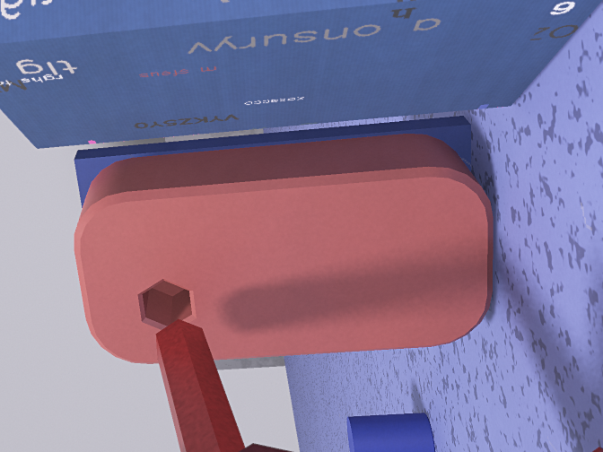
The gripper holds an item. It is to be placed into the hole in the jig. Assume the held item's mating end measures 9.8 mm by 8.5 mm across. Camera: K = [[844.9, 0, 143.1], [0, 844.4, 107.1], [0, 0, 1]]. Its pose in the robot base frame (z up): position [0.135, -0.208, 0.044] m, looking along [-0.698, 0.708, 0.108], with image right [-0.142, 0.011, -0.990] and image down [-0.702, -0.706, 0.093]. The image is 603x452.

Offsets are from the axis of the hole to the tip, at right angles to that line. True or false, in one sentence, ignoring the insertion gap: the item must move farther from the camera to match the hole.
False, it must not move farther from the camera.

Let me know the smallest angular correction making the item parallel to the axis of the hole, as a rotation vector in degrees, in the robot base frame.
[-10, -5, -2]

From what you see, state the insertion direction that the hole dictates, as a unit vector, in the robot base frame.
[-0.44, 0.90, 0.00]

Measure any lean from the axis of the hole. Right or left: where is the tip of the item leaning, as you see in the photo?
left

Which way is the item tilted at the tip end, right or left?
Left

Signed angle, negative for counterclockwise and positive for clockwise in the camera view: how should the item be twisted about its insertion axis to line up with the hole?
-4°

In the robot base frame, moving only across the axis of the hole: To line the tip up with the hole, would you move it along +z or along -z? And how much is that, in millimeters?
+z, 2.1 mm

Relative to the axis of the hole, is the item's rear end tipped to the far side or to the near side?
near side

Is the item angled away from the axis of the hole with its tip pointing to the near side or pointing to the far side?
far side

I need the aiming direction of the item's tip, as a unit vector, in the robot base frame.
[-0.46, 0.86, 0.20]
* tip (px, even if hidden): (179, 341)
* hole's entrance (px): (167, 306)
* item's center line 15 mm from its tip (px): (193, 389)
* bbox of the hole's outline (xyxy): [142, 283, 191, 328]
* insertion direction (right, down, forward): [0.07, -0.33, 0.94]
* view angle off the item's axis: 32 degrees
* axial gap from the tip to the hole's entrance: 6.5 mm
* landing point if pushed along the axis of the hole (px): (180, 320)
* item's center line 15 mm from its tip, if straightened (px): (176, 394)
